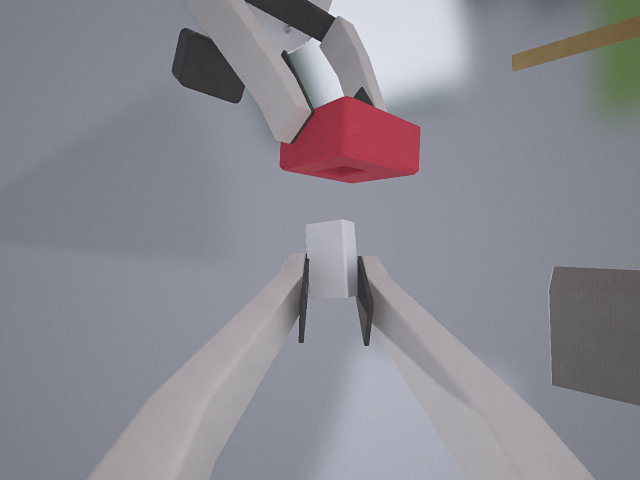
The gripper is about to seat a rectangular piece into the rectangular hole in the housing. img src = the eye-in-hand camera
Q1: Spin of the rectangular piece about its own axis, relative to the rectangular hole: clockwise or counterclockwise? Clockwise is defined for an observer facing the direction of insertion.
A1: Clockwise

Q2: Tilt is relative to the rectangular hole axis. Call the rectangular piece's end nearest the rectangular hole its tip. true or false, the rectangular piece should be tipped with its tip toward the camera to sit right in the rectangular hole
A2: true

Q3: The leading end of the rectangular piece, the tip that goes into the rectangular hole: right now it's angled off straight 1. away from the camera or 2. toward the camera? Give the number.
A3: 1

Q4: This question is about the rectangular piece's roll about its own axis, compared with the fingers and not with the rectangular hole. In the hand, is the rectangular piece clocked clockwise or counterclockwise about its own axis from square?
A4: Counterclockwise

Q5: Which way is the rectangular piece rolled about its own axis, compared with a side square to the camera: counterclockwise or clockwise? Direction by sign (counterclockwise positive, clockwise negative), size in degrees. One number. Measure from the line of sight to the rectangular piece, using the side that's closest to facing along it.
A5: 26

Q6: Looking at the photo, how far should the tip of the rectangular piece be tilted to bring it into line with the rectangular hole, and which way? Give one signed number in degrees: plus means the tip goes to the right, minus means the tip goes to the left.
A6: 6°

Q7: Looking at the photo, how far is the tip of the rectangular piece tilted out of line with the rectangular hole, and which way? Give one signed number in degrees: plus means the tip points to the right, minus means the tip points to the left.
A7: -6°

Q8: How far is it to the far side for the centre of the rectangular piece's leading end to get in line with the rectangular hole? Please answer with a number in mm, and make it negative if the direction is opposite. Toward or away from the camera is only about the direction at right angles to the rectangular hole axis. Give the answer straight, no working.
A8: 2.4
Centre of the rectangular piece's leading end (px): [329, 223]
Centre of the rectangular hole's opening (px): [341, 172]
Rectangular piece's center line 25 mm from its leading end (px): [333, 284]
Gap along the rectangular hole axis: 22.0 mm
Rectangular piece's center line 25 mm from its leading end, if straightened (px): [327, 284]
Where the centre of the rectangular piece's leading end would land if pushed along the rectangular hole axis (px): [332, 170]
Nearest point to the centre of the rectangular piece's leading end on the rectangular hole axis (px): [339, 224]
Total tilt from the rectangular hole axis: 9°
